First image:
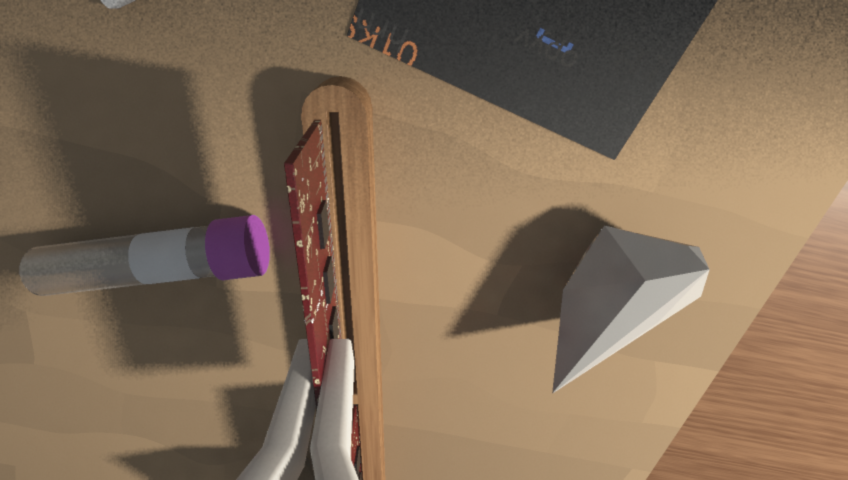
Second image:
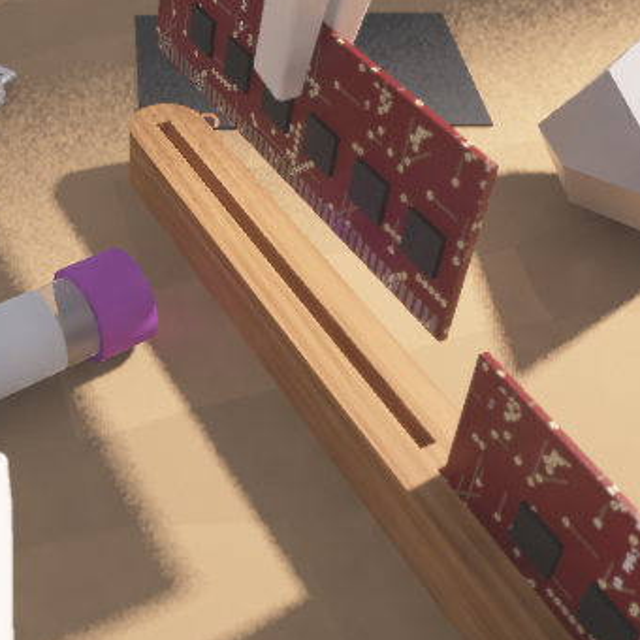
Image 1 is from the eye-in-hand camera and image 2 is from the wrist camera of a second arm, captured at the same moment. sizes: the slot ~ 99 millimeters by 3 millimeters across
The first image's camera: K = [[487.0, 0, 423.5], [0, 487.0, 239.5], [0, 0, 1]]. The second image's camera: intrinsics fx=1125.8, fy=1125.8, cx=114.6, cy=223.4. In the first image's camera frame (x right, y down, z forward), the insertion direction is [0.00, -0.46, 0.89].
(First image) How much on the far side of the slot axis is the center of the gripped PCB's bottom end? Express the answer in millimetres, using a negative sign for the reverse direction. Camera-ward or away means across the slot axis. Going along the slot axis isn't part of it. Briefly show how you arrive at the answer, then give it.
The first image: leading end at (335, 301), slot at (344, 275)
The second image: leading end at (277, 169), slot at (274, 257)
Let g be the gap along the axis, d the offset away from the first image's camera, and s the offset to the right in the first image
s ≈ -0.3 mm
In the first image it looks 7.5 mm out along the axis: 0.54 g + 0.84 d = 7.5
In the second image it looks 16.2 mm out along the axis: 0.75 g - 0.63 d + 0.2 s = 16.2
Solving: g = 18.9 mm, d = -3.3 mm
Answer: -3.3
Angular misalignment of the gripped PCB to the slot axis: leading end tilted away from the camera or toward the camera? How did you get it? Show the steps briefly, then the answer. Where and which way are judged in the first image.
If it were straight, the gripped PCB would be seen about 36° from end-on
It's seen about 34° from end-on
Its tail end leans 36 - 34 = 2° toward the camera, so its leading end points away from the camera
Answer: away
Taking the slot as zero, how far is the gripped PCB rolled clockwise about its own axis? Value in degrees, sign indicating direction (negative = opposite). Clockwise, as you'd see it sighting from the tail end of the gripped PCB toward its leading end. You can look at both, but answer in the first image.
-1
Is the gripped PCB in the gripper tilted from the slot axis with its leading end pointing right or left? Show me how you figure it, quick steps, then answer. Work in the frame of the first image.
Leading end at (335, 301)
30 mm back along its center line: (319, 379)
If it were straight, that would be at (312, 381)
The difference has a component of 5.8 px right
At about 4.71 px/mm, that's 5.8 / 4.71 = 1.2 mm
Its tail end leans asin(1.2 / 30) = 2° that way, so its leading end points left
Answer: left
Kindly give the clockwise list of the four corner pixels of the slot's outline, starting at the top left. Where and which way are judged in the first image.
(326, 116), (338, 117), (356, 392), (348, 392)
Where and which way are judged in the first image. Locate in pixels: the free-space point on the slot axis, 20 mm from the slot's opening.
(333, 313)
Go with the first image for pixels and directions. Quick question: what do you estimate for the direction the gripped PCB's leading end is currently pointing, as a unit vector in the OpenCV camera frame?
[-0.05, -0.44, 0.90]
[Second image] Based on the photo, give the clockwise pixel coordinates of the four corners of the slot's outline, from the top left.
(158, 126), (170, 123), (431, 436), (415, 442)
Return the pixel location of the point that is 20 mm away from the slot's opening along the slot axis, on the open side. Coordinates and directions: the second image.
(283, 175)
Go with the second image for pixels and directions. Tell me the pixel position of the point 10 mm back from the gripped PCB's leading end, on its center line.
(284, 123)
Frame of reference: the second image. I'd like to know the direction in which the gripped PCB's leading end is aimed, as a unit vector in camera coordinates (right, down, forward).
[-0.03, 0.78, 0.62]
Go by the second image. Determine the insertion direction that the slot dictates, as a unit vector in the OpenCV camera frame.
[0.00, 0.76, 0.65]
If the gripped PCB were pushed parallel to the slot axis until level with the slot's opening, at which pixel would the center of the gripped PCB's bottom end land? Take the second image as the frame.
(268, 246)
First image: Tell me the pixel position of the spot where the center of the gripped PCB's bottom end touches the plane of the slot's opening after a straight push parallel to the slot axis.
(345, 266)
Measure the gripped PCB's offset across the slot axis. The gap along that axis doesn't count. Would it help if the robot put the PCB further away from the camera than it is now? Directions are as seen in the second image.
No
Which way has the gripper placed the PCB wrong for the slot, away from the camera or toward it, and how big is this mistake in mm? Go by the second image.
Away from the camera, 3.0 mm.
